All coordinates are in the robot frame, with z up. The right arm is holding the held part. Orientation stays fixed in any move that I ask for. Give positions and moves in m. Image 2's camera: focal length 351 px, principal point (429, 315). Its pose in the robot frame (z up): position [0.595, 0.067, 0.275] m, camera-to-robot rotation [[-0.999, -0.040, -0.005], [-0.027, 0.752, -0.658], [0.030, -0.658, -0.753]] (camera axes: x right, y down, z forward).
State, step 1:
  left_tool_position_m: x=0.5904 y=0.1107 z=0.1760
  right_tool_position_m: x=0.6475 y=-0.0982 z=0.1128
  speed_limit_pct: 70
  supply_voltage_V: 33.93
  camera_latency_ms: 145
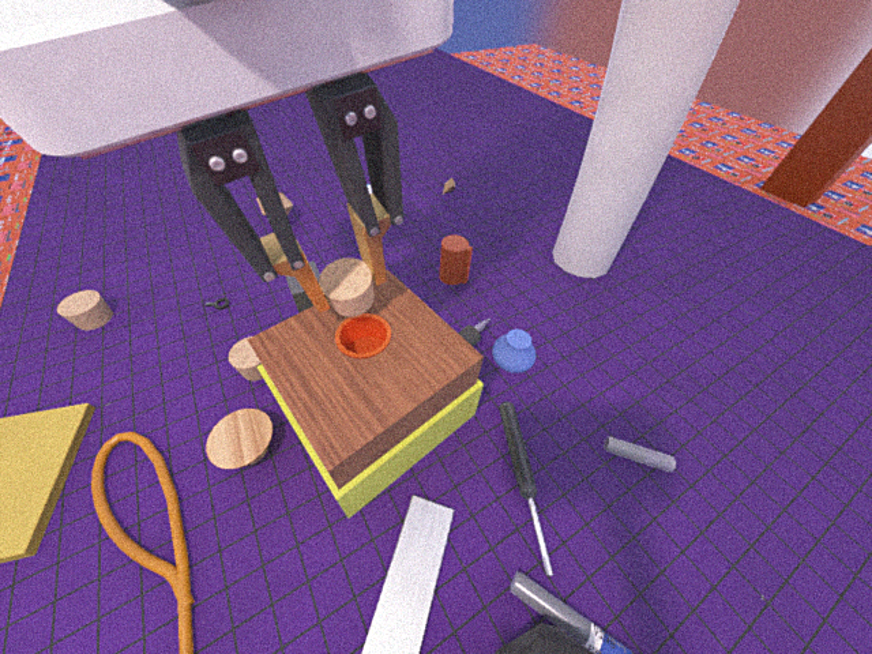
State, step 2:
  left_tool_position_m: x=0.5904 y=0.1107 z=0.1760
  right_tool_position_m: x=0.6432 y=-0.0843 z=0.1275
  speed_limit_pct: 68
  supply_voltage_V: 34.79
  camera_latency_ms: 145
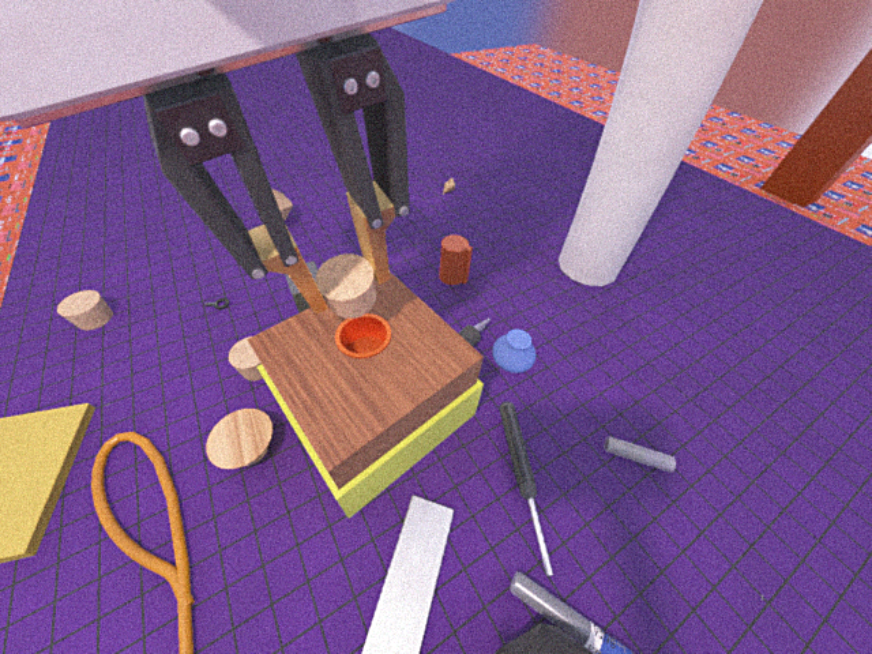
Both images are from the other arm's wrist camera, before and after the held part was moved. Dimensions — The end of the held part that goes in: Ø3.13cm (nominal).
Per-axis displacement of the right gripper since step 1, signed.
x=-0.0043 y=0.0139 z=0.0147
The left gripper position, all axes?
x=0.5904 y=0.1107 z=0.1760
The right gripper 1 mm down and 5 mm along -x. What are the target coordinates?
x=0.6382 y=-0.0843 z=0.1265
